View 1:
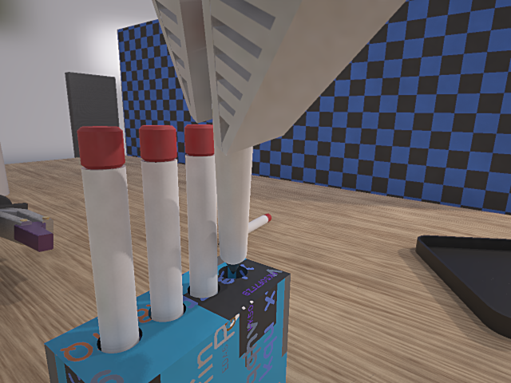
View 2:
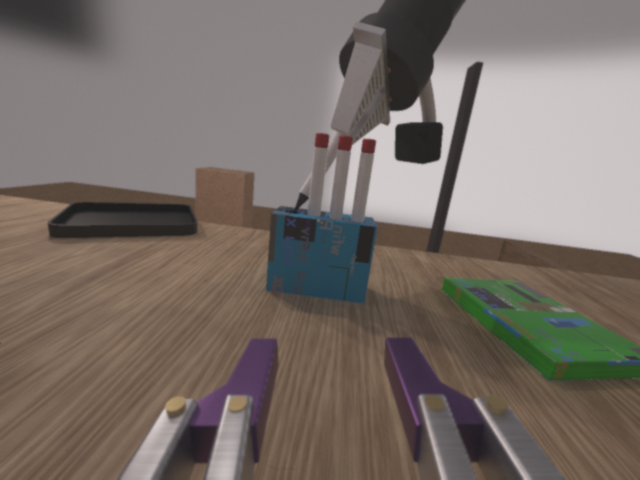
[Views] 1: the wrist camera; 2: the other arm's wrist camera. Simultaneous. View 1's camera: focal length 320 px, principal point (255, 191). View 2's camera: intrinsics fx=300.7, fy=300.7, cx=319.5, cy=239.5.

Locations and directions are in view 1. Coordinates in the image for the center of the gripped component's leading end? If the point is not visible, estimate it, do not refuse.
(233, 273)
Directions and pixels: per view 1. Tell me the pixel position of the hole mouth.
(233, 271)
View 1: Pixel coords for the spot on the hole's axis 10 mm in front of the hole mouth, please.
(233, 250)
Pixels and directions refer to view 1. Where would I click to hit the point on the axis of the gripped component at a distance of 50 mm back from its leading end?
(233, 192)
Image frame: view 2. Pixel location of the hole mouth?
(292, 212)
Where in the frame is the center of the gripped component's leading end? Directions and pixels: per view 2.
(294, 211)
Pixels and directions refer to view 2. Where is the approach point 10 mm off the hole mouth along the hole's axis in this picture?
(293, 200)
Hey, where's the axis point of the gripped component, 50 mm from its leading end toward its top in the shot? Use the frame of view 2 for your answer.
(325, 161)
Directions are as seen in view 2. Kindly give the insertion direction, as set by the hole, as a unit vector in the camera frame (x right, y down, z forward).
[-0.11, 0.95, 0.28]
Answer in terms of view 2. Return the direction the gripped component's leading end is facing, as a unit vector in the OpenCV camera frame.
[-0.52, 0.85, -0.08]
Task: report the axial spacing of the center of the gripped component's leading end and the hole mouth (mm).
0 mm
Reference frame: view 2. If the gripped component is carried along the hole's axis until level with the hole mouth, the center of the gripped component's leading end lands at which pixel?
(294, 212)
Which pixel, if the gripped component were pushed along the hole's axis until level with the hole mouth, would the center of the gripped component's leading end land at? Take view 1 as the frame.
(233, 273)
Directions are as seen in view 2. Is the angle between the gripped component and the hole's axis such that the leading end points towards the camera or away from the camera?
towards
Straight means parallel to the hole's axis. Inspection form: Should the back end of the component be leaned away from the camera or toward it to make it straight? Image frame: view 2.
The back end should be leaned 18° toward the camera.
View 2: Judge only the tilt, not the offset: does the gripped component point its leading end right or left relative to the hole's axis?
left
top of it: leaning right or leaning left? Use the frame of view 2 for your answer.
right
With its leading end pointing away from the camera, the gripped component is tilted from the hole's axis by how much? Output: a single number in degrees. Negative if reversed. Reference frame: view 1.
32
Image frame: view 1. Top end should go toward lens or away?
away
